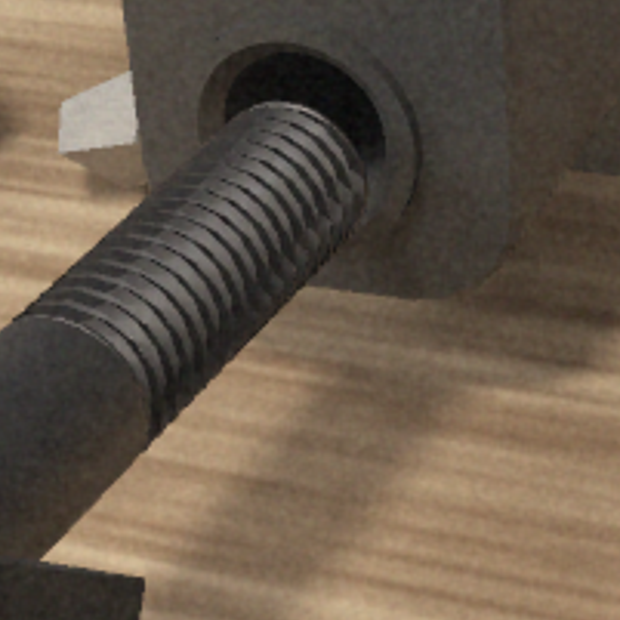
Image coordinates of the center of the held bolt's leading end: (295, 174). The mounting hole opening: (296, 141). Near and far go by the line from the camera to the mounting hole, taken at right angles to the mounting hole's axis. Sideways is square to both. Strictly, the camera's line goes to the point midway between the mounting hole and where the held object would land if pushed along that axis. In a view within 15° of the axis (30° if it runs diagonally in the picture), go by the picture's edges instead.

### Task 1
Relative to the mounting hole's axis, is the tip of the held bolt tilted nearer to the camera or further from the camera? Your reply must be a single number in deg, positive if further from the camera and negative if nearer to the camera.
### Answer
0
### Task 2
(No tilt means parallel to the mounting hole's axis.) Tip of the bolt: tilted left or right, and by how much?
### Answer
Right by 3°
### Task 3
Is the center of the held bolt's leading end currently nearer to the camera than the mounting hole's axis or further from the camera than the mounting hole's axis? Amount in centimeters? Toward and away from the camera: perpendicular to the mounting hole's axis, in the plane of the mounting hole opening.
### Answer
nearer, 0.18 cm
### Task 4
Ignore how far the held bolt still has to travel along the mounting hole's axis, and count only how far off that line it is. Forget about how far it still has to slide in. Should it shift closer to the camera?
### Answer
No
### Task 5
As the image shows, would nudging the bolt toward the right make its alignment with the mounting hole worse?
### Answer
Yes
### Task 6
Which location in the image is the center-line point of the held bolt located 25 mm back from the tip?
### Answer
(173, 293)
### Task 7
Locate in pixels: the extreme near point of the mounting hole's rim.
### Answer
(343, 86)
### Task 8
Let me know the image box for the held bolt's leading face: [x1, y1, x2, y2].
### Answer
[227, 103, 365, 243]
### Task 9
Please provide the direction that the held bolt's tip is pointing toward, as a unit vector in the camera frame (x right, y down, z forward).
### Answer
[0.44, -0.48, 0.76]
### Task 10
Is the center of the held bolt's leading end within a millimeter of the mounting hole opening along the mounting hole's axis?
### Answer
no
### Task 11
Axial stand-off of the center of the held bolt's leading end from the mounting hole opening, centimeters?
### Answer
0.64 cm
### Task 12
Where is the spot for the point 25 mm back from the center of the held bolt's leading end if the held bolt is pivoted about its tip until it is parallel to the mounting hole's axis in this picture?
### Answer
(185, 303)
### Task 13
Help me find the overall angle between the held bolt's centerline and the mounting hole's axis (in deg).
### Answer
3°
